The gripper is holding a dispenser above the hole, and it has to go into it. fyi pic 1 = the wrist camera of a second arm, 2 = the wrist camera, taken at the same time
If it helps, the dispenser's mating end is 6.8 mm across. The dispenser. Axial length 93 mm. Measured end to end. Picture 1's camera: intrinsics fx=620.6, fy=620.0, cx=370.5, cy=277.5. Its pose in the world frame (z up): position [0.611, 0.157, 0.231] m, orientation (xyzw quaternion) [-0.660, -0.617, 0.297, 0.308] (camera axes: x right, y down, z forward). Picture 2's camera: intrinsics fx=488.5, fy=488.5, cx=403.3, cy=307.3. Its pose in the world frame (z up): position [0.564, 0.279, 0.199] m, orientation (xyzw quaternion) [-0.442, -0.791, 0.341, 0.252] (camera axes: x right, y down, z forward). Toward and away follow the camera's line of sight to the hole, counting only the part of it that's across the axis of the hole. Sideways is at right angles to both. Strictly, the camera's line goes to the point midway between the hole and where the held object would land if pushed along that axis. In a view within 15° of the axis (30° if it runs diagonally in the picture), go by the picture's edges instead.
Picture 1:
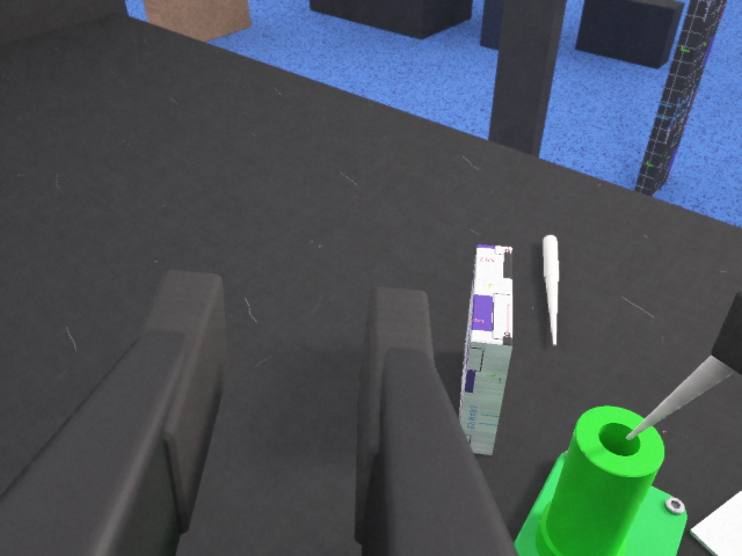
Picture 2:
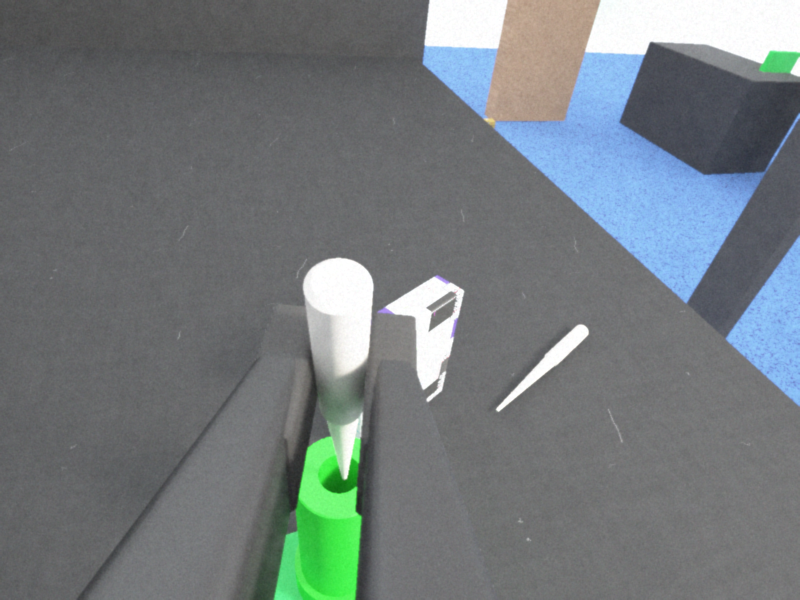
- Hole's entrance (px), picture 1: [619, 439]
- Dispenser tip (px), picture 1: [628, 438]
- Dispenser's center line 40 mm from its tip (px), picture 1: [705, 377]
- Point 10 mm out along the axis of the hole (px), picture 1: [627, 418]
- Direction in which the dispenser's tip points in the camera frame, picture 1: [-0.15, 0.59, 0.80]
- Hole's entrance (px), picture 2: [340, 473]
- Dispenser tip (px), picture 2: [344, 476]
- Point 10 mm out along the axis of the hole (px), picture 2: [340, 453]
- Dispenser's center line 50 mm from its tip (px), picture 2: [342, 411]
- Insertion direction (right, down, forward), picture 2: [-0.10, 0.76, 0.64]
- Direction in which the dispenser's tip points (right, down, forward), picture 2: [-0.09, 0.54, 0.84]
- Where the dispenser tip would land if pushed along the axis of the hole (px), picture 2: [344, 479]
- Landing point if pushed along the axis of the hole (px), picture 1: [627, 441]
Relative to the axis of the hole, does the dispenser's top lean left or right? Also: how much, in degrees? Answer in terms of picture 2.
Left, 1.1°
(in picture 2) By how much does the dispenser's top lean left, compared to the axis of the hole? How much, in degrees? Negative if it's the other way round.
1.1
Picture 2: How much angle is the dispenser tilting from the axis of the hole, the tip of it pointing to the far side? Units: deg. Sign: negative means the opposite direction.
17.0
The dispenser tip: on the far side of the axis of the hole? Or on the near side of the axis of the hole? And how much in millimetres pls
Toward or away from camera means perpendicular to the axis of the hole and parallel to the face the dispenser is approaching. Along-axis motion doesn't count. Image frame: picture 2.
Near side, 1.9 mm
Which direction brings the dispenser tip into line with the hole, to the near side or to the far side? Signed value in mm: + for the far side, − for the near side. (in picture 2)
1.9
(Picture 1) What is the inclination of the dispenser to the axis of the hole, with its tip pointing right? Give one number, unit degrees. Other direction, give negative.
-15.5
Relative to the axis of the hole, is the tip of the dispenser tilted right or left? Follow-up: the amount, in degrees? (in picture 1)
Left, 15.5°
